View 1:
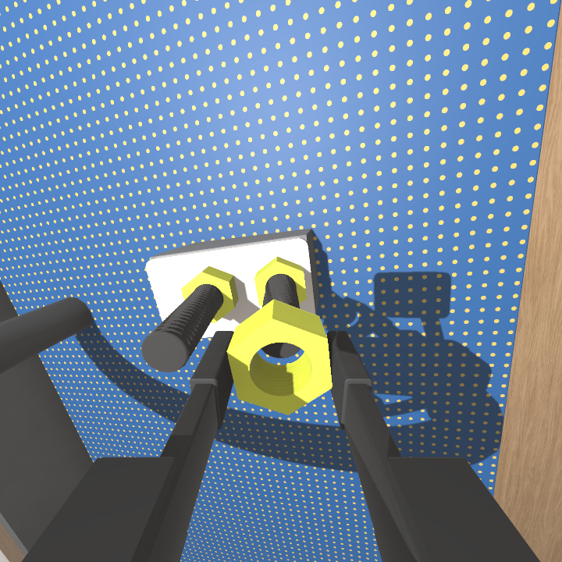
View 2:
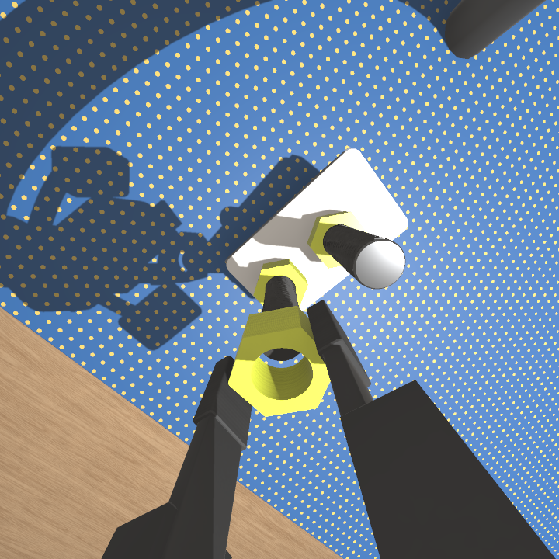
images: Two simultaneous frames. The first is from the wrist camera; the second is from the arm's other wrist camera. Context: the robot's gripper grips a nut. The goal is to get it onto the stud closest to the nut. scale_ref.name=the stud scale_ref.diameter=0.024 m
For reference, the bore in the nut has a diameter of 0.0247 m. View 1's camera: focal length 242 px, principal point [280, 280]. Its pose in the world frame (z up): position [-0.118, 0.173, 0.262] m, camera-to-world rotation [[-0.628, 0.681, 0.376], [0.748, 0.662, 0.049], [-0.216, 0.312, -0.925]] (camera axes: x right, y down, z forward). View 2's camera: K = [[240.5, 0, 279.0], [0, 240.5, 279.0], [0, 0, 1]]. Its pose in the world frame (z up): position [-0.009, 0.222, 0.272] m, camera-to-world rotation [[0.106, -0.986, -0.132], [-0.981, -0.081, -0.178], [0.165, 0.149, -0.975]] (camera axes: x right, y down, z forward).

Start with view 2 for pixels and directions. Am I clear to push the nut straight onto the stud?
Yes. It's lined up and straight, so slide it straight on.
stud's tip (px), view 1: [280, 338]
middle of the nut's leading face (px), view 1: [280, 342]
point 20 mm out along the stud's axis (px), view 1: [280, 364]
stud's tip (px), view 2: [281, 341]
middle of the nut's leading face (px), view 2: [281, 346]
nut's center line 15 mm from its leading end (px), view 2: [281, 366]
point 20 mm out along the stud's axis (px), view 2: [281, 368]
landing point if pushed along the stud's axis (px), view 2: [281, 342]
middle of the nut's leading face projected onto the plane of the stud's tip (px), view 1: [280, 338]
